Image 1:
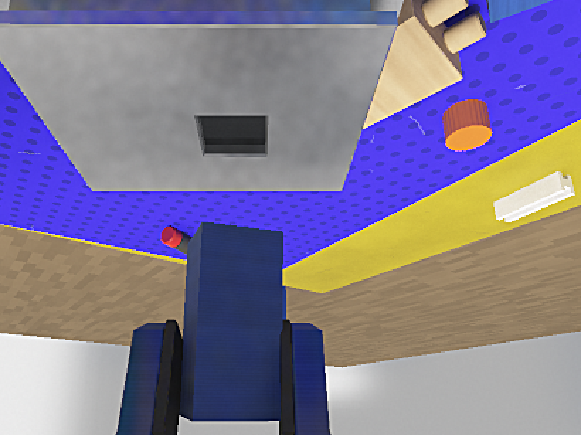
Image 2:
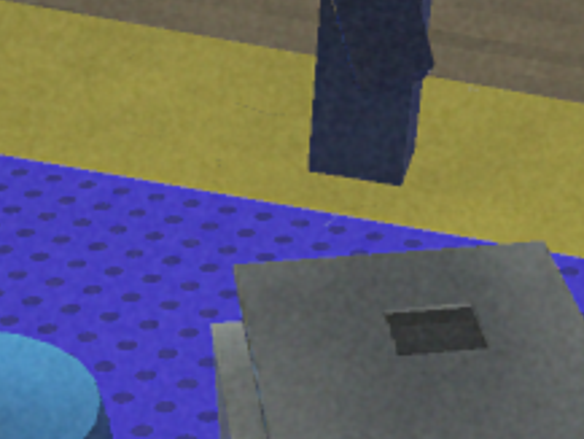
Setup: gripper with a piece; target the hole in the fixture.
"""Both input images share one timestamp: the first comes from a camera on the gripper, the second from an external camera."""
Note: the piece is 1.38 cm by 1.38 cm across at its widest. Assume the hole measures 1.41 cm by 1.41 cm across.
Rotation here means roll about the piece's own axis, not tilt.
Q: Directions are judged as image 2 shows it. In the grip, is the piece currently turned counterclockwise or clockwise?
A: clockwise
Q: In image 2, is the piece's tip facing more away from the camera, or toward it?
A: away
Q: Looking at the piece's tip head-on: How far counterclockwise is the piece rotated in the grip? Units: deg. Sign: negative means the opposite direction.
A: 18
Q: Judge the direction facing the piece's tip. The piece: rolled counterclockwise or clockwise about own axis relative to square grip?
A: counterclockwise
